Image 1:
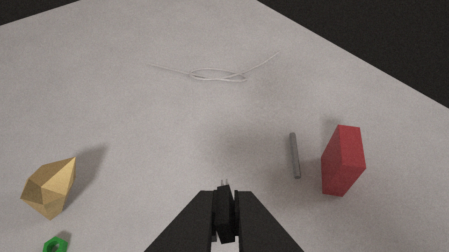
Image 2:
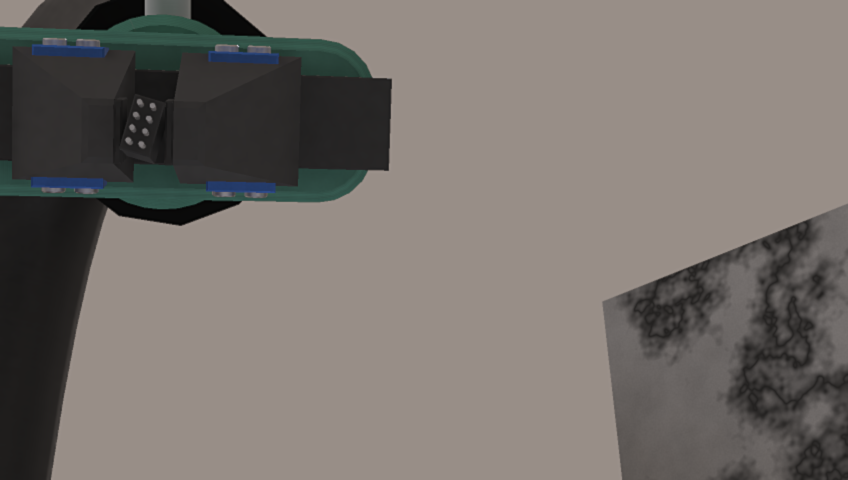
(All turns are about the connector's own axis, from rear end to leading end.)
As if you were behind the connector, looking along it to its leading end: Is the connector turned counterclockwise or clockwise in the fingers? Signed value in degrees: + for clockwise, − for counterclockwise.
-15
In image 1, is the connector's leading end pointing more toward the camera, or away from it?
away
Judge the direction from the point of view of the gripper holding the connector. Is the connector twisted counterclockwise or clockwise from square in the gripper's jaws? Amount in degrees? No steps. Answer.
15 deg counterclockwise
